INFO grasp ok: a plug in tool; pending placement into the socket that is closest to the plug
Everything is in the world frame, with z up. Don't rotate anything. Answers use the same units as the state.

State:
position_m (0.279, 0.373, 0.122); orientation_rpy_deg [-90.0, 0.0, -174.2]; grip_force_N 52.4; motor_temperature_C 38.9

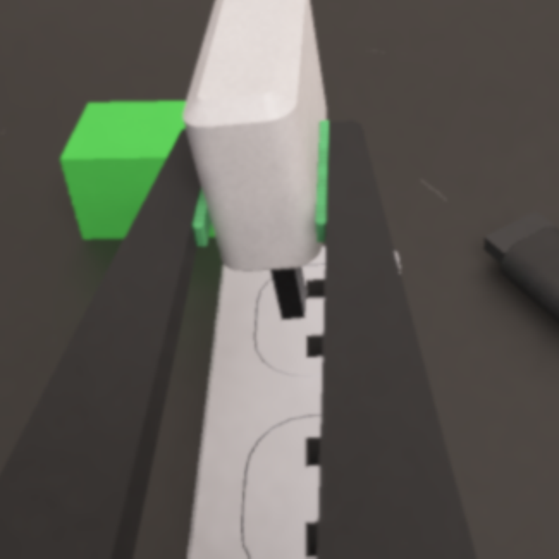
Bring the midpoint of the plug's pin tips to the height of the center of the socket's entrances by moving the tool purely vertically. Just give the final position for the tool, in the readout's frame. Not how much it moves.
(0.279, 0.373, 0.050)
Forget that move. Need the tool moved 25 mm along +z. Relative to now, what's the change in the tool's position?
(0.000, 0.000, 0.025)
